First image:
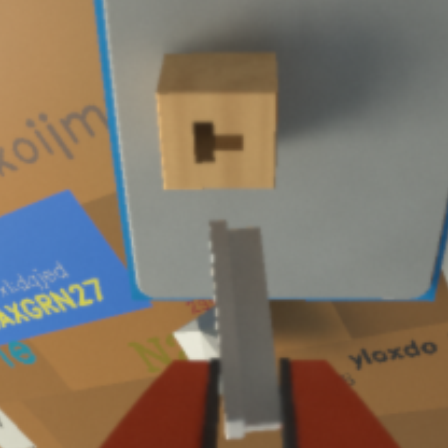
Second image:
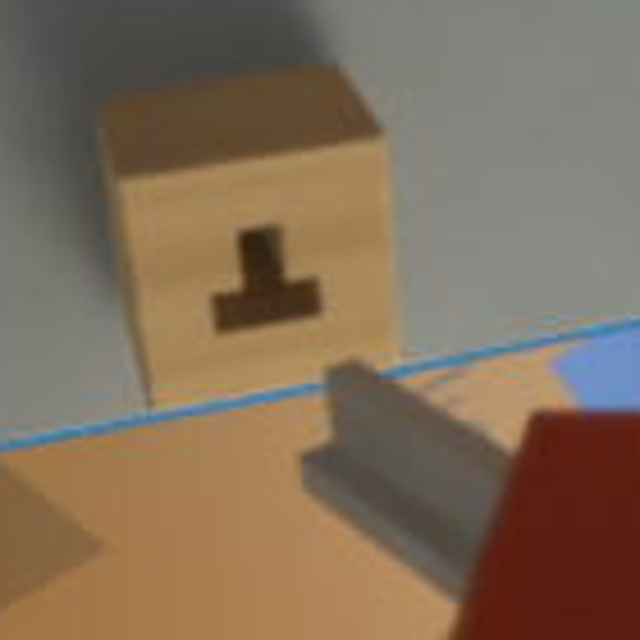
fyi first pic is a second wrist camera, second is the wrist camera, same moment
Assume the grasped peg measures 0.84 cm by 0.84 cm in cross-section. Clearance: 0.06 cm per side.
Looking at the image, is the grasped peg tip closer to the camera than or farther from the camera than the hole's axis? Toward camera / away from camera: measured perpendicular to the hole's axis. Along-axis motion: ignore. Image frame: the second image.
Closer
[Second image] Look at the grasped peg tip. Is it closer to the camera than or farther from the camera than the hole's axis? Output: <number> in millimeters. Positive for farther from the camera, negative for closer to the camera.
-3.4
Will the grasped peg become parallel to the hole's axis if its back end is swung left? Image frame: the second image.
Yes
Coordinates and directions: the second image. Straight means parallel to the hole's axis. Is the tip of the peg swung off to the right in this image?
No.
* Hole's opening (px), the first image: (218, 142)
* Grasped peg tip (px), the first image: (234, 232)
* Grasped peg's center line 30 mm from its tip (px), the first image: (251, 399)
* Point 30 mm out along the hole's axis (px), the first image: (212, 237)
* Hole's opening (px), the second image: (264, 277)
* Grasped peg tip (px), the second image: (343, 415)
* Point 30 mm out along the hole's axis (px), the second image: (350, 472)
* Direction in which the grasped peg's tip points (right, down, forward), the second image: [-0.65, -0.25, 0.72]
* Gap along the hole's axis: 28.2 mm
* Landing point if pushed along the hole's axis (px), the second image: (263, 238)
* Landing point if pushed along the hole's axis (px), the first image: (236, 143)
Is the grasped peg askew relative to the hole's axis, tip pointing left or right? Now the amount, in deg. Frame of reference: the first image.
Left, 6°
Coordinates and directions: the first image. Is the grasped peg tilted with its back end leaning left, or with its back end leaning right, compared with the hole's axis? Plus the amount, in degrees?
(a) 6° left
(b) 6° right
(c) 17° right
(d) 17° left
b
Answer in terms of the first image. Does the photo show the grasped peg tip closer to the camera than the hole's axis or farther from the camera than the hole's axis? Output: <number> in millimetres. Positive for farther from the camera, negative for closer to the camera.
0.1
